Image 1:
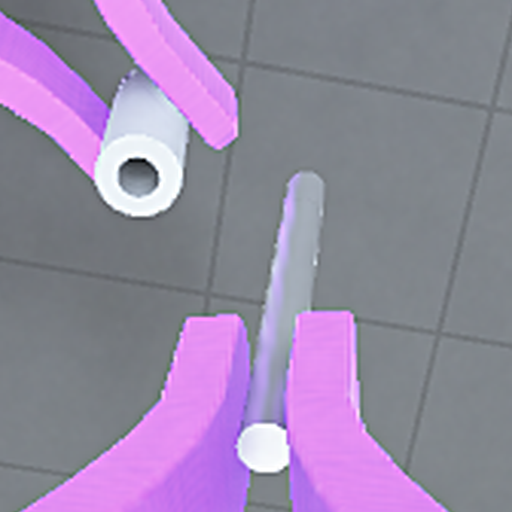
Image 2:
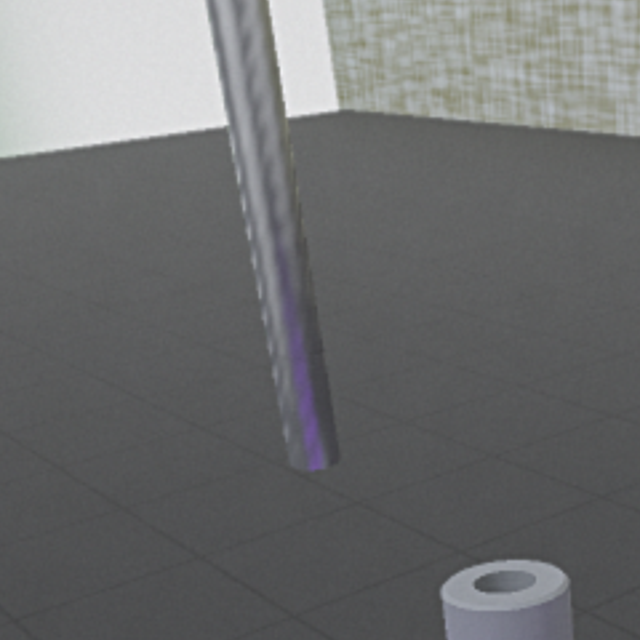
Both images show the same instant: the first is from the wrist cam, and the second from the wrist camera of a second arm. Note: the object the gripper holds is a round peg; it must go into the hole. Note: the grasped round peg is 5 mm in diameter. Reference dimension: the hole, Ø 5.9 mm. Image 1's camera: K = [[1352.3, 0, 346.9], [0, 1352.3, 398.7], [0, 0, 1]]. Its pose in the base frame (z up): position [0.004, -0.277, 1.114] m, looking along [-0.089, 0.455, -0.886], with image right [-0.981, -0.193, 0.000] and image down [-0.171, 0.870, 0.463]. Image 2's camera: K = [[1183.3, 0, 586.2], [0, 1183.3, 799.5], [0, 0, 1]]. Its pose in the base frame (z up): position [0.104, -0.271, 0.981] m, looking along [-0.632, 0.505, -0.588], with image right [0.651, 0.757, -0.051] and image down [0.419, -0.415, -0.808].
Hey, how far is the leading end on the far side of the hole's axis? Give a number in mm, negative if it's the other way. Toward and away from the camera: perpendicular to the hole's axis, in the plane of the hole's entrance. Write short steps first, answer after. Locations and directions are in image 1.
Image 1: leading end at (306, 189), hole at (138, 177)
Image 2: leading end at (315, 460), hole at (504, 581)
Let g be the gap along the axis, d the offset away from image 1's camera, and s the offset to the right in image 1
s ≈ 22.8 mm
In image 1 it looks -3.5 mm out along the axis: 0.37 g + 0.92 d - 0.15 s = -3.5
In image 2 it looks 13.6 mm out along the axis: 0.93 g + 0.23 d + 0.27 s = 13.6
Solving: g = 8.9 mm, d = -3.7 mm
Final answer: -3.7
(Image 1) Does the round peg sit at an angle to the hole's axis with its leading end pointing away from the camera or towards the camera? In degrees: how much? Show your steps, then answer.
If it were straight, the round peg would be seen about 22° from end-on
It's seen about 19° from end-on
Its tail end leans 22 - 19 = 3° towards the camera, so its leading end points away from the camera
Final answer: away, 3 deg
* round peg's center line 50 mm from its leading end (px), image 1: (280, 352)
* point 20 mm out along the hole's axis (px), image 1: (126, 235)
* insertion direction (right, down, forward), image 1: [-0.06, -0.51, 0.86]
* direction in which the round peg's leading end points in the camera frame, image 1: [0.03, -0.47, 0.88]
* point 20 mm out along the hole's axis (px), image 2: (480, 357)
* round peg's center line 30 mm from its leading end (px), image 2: (256, 114)
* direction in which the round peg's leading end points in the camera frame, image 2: [0.03, 0.80, 0.60]
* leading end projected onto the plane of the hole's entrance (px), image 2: (331, 545)
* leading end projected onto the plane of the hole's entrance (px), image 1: (304, 166)
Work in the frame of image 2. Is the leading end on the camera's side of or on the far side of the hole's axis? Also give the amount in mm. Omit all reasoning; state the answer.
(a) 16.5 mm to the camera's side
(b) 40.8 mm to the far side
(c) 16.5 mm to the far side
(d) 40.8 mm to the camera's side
c
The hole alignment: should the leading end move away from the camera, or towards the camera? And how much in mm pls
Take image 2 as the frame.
towards, 16.5 mm
